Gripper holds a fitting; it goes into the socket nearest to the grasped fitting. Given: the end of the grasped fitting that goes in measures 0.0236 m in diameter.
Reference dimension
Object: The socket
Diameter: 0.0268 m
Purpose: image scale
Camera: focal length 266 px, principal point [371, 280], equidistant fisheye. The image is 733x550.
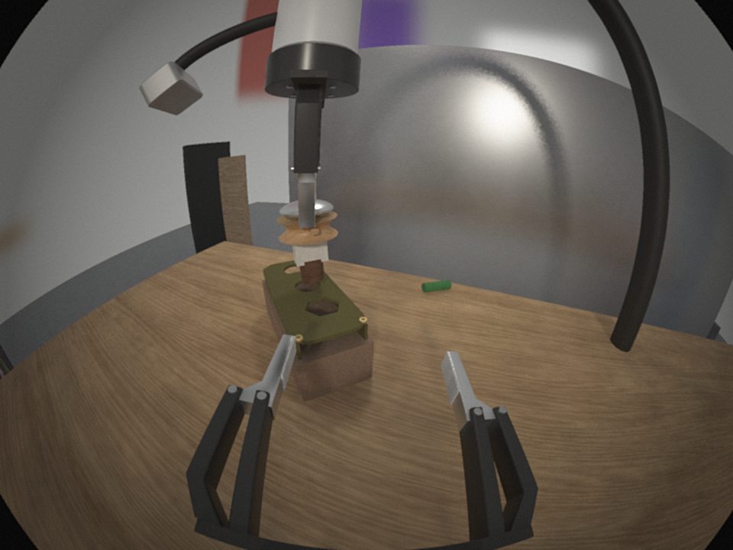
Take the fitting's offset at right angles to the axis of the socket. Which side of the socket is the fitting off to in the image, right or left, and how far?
Right, 6 mm

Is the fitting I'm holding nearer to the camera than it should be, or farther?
It's nearer than it should be.

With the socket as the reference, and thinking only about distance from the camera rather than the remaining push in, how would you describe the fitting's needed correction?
Further from the camera

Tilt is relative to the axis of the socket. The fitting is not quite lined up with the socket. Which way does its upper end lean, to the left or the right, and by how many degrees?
To the left, 2.5°
